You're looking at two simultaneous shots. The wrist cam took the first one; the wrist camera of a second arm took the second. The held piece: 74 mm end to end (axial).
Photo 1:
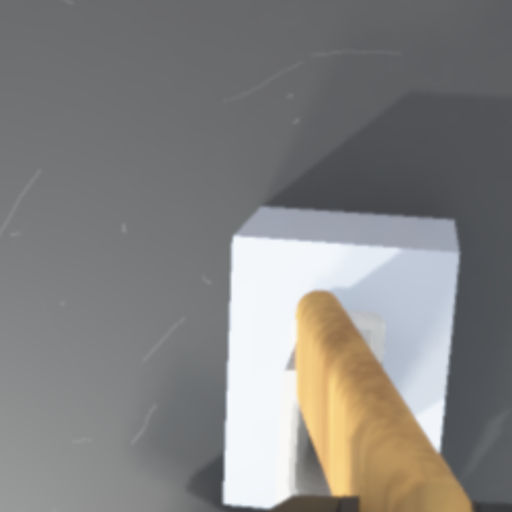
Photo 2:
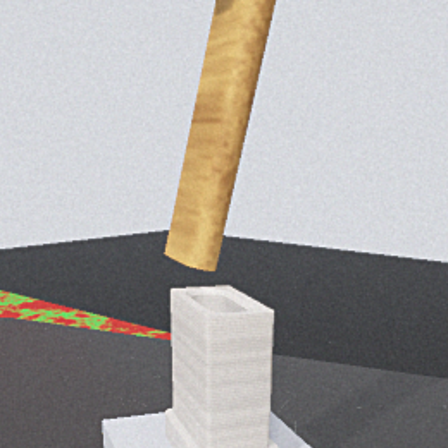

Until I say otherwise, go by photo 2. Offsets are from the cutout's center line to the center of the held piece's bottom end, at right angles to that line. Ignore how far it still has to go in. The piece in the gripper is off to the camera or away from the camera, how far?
Away from the camera, 17.3 mm.
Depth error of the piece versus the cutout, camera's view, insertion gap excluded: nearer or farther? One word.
farther
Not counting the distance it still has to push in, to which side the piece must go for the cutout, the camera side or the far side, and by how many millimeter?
To the camera side, 17.3 mm.
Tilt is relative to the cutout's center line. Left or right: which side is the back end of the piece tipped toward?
Right
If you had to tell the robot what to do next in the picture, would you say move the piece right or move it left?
I'd say move it right.
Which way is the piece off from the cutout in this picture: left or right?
left
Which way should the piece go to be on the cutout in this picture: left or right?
right
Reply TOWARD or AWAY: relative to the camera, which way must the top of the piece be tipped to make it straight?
TOWARD
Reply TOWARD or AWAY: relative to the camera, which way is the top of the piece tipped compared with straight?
AWAY
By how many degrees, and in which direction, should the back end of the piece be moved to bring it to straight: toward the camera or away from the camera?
4°, toward the camera
